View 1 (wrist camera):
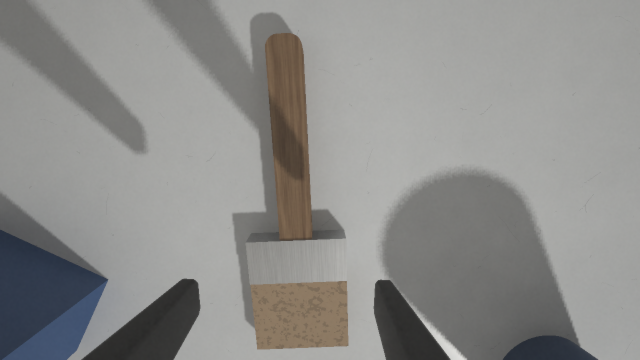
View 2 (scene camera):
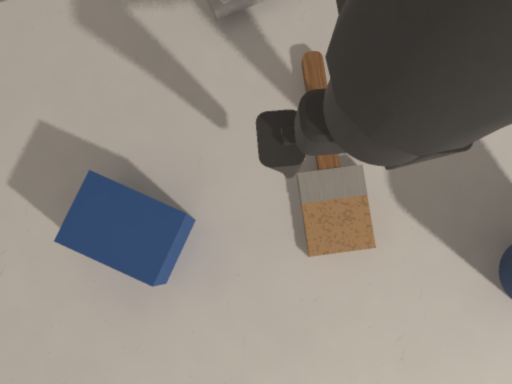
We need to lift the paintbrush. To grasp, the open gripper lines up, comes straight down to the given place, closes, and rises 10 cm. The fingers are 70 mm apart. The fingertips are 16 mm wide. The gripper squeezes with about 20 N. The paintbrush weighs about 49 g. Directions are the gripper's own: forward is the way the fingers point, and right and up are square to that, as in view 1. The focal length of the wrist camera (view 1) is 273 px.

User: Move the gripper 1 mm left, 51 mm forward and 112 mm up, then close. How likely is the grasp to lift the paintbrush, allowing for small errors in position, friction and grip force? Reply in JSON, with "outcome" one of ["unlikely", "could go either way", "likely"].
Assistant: {"outcome": "could go either way"}

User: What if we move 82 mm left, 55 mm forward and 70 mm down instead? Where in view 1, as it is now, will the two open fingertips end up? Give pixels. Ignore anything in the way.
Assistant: (118, 337) and (226, 338)

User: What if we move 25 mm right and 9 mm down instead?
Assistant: (263, 315) and (434, 316)

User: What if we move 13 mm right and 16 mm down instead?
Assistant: (233, 329) and (403, 330)
